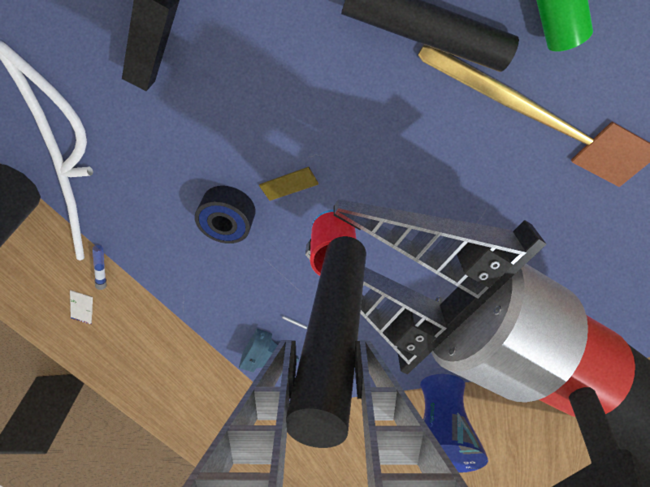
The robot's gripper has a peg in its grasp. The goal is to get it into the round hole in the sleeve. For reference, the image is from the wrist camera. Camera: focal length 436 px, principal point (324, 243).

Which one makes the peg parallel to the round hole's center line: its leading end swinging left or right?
left
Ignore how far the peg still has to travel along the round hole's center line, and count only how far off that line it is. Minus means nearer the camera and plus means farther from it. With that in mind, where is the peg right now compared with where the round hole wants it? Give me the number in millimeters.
-6 mm
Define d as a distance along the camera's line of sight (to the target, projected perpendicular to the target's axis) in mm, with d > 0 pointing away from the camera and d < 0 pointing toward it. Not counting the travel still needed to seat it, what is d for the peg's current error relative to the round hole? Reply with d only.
-6
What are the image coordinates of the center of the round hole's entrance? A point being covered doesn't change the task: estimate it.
(334, 261)
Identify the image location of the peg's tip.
(346, 253)
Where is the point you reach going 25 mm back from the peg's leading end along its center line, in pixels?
(340, 288)
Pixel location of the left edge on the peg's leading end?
(326, 252)
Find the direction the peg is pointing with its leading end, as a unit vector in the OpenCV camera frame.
[0.14, -0.54, 0.83]
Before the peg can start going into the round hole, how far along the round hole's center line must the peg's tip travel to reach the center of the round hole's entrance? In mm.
2 mm
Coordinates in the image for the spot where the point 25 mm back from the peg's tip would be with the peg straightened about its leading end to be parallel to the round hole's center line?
(348, 288)
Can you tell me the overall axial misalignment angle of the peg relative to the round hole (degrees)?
8
